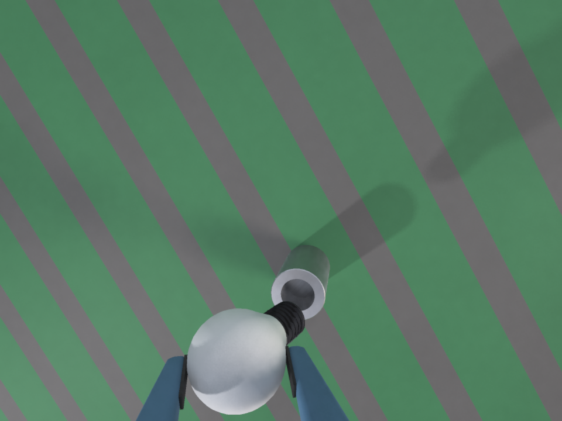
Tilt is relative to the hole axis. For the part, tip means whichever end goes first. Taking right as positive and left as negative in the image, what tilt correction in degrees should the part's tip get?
-21°

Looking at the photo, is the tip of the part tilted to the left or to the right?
To the right.
